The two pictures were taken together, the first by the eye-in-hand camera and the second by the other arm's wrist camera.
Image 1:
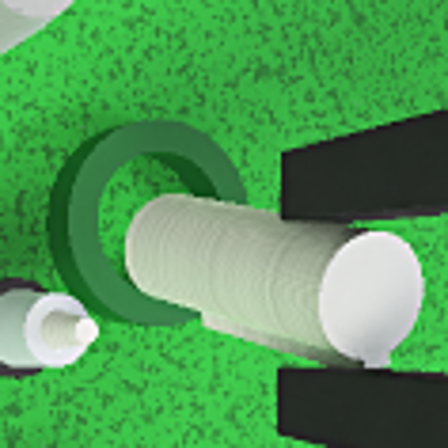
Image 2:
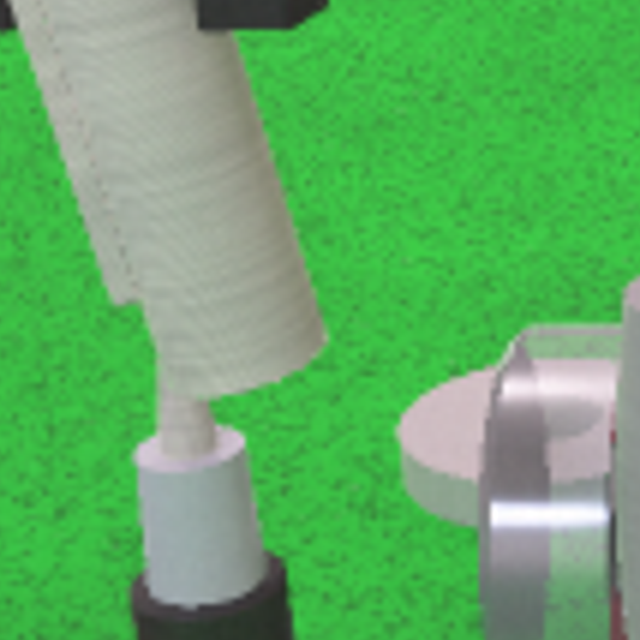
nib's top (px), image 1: (86, 331)
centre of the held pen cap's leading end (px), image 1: (169, 246)
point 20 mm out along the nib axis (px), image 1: (150, 334)
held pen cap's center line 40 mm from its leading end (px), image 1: (336, 287)
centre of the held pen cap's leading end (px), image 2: (248, 362)
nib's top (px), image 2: (177, 359)
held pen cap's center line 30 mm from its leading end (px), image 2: (157, 77)
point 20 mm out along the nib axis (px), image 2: (153, 178)
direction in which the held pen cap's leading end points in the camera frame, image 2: [0.24, 0.92, 0.32]
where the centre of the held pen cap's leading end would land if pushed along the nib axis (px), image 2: (254, 408)
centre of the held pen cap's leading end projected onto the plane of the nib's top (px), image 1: (153, 247)
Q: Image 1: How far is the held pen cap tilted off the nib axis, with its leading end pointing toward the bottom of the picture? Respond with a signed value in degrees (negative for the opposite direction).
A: -9
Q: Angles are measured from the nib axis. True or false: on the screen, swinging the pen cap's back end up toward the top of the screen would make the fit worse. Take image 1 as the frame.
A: False
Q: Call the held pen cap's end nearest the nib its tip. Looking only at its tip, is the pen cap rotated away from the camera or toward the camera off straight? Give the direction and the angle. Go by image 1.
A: Toward the camera, 3°
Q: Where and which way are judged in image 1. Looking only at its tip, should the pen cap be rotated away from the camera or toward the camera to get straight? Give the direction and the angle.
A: Away from the camera, 3°
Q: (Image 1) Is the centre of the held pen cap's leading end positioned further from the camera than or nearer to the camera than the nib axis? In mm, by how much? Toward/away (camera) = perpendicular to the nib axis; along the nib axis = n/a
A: further, 11.7 mm
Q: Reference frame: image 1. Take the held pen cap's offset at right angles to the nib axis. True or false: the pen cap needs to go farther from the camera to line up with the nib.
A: False
